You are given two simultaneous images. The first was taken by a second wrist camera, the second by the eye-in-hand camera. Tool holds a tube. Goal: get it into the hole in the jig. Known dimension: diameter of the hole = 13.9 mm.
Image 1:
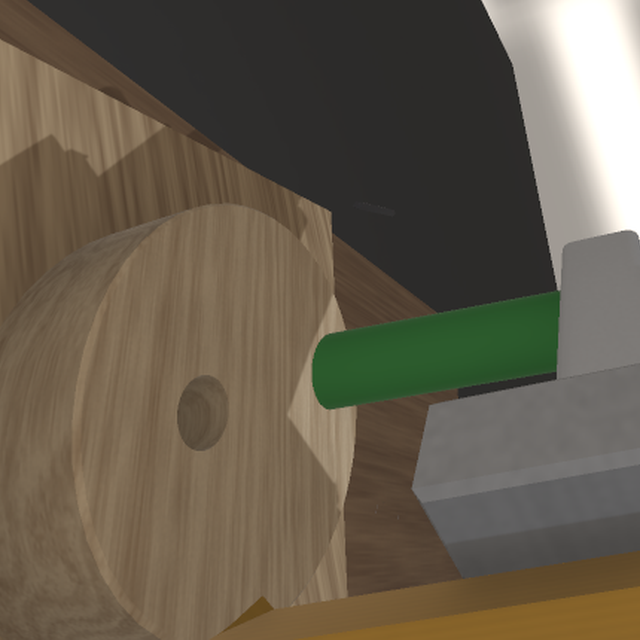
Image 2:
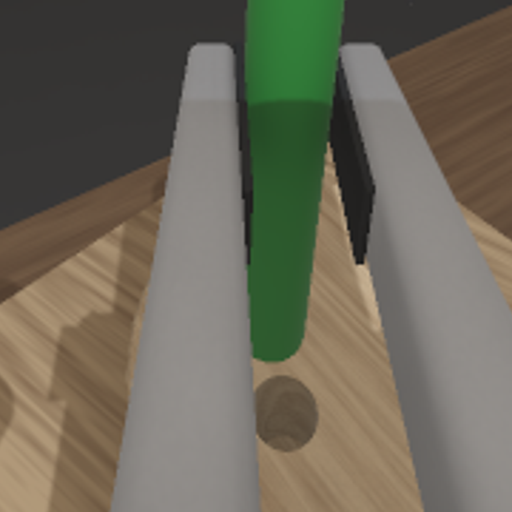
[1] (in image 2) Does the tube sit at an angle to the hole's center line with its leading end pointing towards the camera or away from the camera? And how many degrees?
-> 4 degrees away

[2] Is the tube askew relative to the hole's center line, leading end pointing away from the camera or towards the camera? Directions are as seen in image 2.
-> Away

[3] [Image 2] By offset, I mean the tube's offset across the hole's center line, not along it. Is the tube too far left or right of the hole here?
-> left

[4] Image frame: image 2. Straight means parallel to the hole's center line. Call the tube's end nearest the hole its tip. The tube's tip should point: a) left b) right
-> b

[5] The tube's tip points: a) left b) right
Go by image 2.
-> a

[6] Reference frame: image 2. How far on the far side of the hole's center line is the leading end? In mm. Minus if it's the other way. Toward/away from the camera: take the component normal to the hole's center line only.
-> -1.9

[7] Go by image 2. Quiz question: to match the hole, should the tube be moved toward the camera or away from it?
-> Away from it

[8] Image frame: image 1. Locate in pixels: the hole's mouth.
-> (204, 411)

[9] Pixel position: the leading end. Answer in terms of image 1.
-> (331, 370)

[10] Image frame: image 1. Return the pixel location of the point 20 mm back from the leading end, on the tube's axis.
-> (430, 352)

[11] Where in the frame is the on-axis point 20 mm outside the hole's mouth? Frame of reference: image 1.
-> (295, 385)

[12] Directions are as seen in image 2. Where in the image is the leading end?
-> (269, 323)

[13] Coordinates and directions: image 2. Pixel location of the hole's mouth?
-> (284, 411)

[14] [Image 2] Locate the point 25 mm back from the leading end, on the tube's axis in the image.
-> (276, 235)

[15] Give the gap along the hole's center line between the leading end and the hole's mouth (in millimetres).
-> 29.7

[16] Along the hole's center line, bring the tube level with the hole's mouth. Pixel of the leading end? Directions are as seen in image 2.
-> (271, 421)

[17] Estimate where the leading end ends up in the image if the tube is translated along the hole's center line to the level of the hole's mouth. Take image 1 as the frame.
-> (192, 410)

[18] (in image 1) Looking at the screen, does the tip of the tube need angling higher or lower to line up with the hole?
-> Lower

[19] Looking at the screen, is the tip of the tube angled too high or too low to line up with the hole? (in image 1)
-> Too high
